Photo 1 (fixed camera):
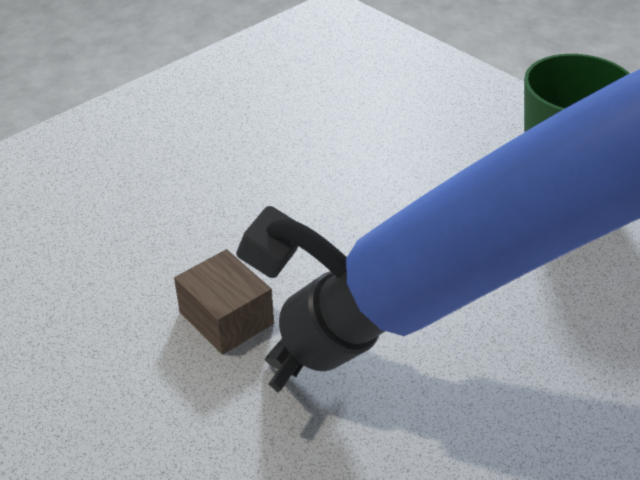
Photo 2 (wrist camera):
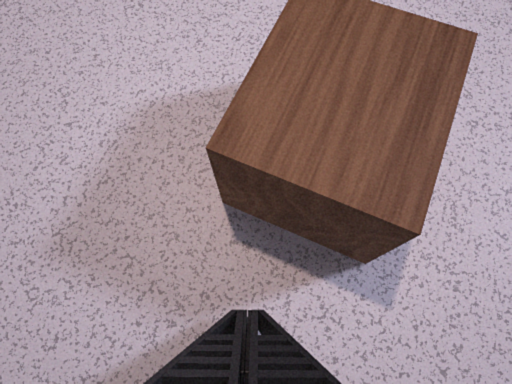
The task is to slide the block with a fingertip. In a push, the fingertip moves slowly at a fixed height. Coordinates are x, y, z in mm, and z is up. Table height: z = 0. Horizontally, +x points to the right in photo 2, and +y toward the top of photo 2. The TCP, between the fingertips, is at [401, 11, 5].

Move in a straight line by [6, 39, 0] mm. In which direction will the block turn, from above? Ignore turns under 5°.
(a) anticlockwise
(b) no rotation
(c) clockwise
c
